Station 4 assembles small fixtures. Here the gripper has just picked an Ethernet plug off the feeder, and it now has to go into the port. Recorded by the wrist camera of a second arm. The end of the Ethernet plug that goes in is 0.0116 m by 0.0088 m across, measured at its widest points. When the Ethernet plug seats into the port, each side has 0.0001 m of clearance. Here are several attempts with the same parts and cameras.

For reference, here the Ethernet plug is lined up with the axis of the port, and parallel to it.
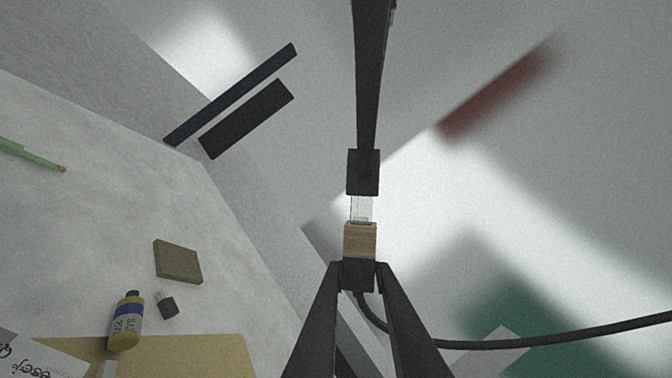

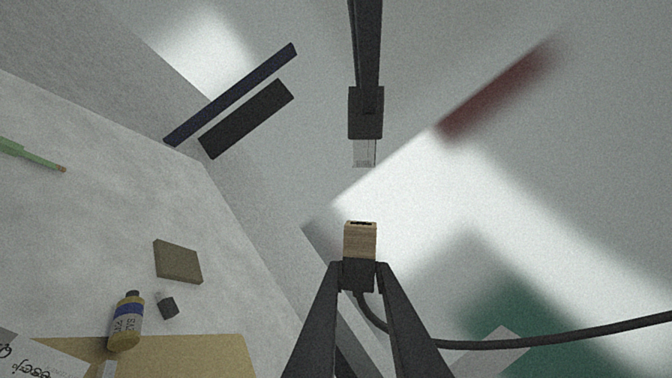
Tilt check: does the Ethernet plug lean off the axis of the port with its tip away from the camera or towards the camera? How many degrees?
away, 17.8 degrees
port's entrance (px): [361, 223]
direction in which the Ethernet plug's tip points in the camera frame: [0.01, 0.93, 0.36]
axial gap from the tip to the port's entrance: 30.6 mm

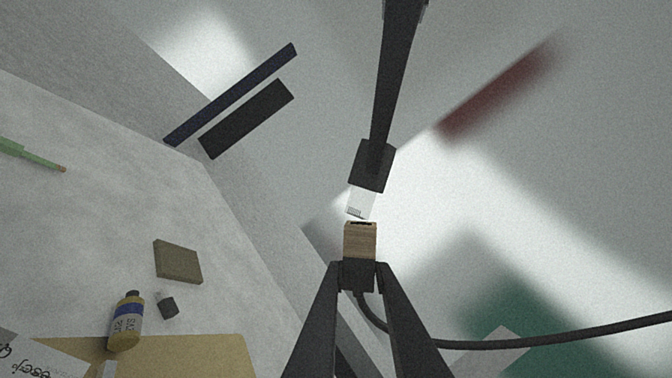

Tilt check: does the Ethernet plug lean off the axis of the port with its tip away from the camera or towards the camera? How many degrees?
towards, 1.5 degrees
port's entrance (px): [361, 223]
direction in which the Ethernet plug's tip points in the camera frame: [-0.30, 0.95, 0.06]
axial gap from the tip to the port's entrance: 4.5 mm

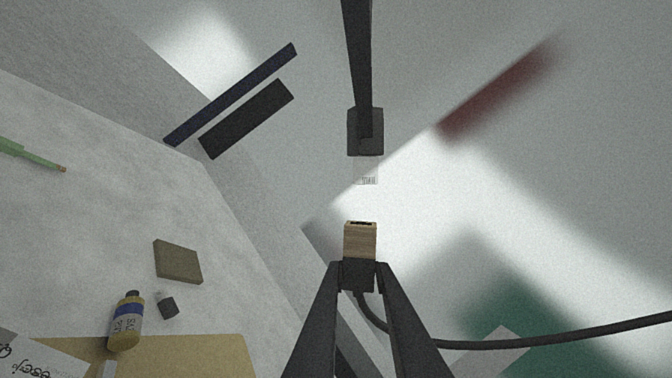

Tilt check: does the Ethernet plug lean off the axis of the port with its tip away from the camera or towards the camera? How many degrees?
0.0 degrees
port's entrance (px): [361, 223]
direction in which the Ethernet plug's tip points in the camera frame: [0.01, 1.00, 0.05]
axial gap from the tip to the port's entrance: 21.1 mm

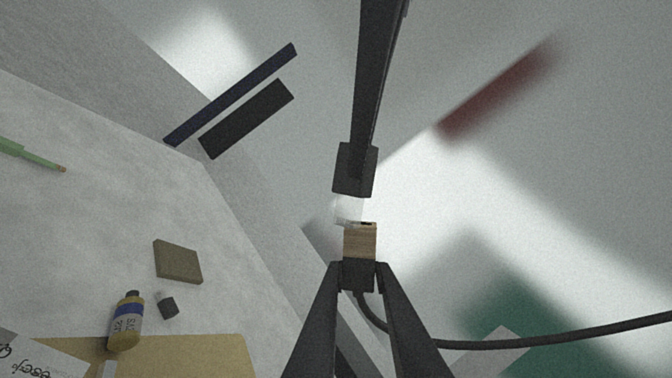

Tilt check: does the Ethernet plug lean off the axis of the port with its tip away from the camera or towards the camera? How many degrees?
towards, 0.6 degrees
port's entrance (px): [361, 223]
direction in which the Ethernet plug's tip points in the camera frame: [-0.16, 0.99, 0.06]
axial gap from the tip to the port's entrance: 1.2 mm

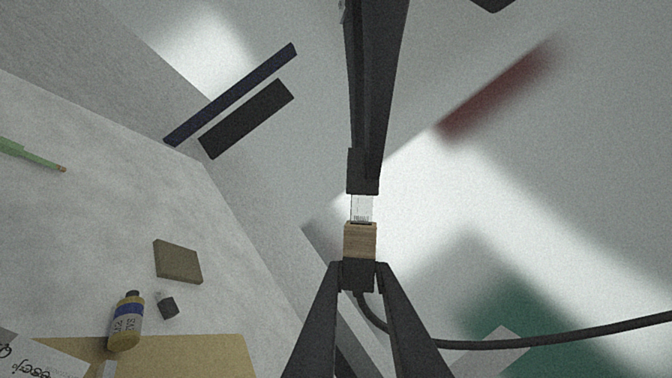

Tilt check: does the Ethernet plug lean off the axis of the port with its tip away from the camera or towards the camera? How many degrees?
away, 0.3 degrees
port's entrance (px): [361, 223]
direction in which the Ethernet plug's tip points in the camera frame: [-0.04, 1.00, 0.06]
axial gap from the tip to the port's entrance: 0.7 mm

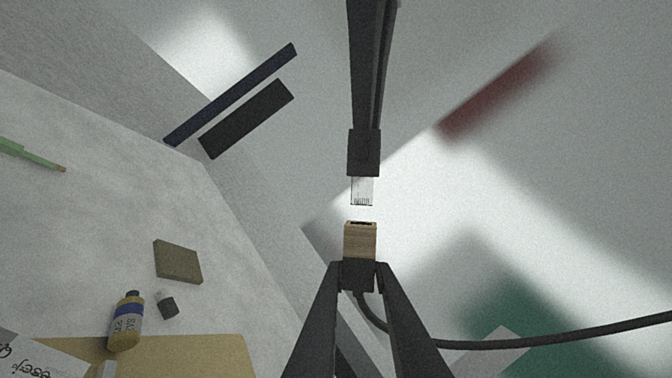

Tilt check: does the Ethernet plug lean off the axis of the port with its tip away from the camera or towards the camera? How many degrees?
towards, 0.1 degrees
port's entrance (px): [361, 223]
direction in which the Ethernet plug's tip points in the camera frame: [-0.04, 1.00, 0.06]
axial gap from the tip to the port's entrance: 10.0 mm

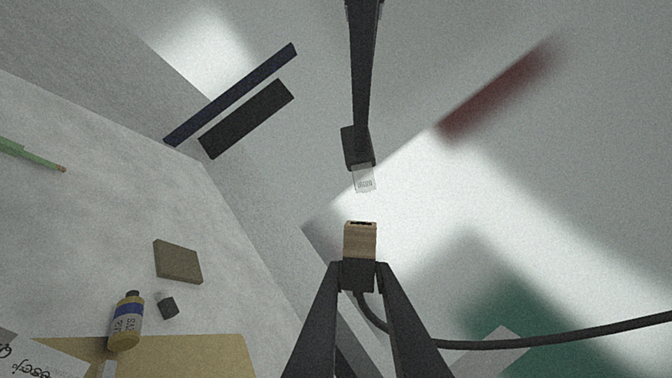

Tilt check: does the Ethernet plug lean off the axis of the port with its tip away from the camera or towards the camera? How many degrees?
towards, 23.1 degrees
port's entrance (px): [361, 223]
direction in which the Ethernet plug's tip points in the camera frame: [0.14, 0.93, -0.35]
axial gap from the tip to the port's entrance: 17.9 mm
